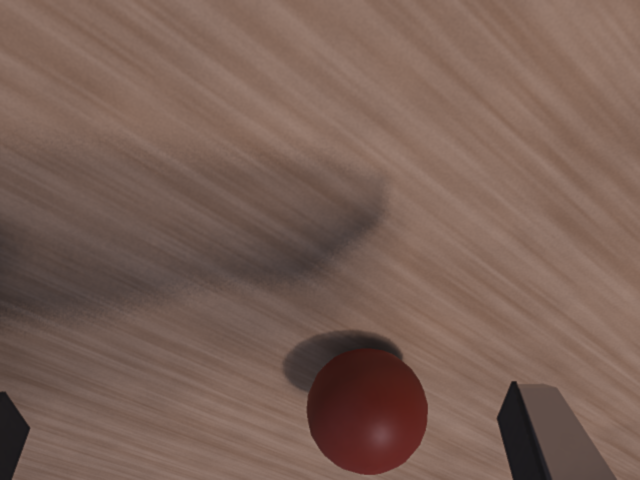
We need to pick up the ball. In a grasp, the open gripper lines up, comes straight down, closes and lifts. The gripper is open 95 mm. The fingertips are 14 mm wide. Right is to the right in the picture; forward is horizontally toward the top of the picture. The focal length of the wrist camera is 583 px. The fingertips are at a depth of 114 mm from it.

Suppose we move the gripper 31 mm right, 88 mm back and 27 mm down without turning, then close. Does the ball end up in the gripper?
No.

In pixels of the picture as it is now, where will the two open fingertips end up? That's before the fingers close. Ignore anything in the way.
(233, 473) and (516, 466)

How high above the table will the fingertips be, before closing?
42 mm

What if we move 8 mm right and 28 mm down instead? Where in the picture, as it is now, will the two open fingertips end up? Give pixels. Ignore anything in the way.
(96, 301) and (508, 293)
